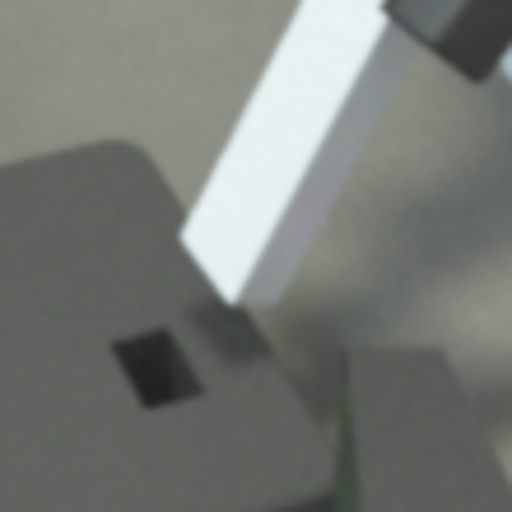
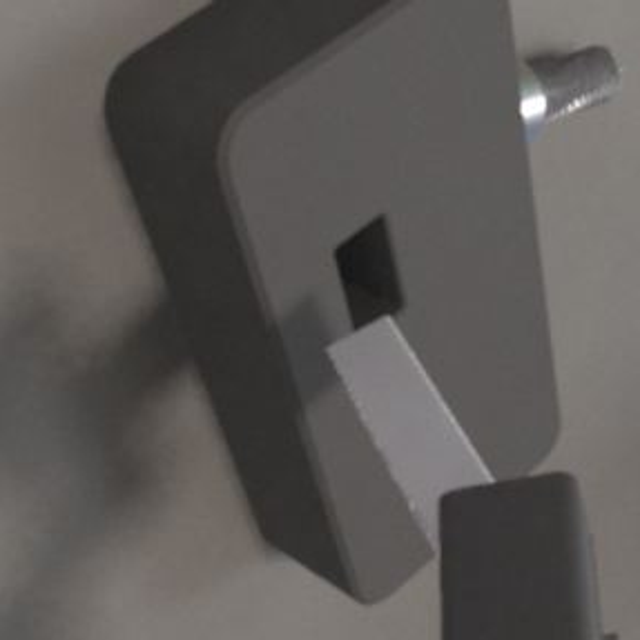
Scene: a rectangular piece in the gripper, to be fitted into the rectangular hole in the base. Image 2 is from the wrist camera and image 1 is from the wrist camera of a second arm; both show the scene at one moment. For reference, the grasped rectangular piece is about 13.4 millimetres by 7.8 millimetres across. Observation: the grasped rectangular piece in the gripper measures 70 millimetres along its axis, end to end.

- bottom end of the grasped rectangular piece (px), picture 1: (229, 269)
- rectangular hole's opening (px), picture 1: (157, 366)
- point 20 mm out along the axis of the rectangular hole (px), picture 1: (152, 247)
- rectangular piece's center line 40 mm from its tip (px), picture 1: (366, 14)
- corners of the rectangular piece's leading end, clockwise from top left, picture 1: (180, 235), (227, 236), (278, 303), (231, 304)
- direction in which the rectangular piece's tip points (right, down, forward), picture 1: [-0.39, 0.79, 0.47]
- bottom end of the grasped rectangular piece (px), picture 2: (378, 376)
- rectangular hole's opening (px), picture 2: (371, 281)
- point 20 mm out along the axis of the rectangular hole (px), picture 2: (493, 338)
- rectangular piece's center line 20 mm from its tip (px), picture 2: (437, 476)
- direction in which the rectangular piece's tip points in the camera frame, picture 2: [-0.31, -0.67, 0.68]
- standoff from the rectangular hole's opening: 12 mm
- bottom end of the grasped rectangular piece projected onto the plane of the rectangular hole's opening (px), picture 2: (310, 340)
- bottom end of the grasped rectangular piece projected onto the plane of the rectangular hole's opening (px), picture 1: (230, 337)
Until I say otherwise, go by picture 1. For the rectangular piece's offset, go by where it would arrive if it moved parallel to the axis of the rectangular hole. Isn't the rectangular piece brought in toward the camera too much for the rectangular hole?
No
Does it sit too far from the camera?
Yes.
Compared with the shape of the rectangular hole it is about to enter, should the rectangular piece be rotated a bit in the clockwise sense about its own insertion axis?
Yes
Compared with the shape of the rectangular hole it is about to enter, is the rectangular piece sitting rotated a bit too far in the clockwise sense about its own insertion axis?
No
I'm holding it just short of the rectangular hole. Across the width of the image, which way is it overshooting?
To the right.
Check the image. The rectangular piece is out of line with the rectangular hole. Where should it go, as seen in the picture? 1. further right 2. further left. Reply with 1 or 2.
2
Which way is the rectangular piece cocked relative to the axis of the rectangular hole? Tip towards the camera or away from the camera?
towards
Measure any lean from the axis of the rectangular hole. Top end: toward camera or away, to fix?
toward
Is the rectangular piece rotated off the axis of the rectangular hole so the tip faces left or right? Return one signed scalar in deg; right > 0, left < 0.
-25
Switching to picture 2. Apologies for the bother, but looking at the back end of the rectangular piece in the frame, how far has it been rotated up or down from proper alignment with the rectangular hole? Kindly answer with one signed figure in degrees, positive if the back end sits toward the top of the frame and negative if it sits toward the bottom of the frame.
-18°
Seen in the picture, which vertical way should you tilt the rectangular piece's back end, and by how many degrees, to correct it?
Up, 18°
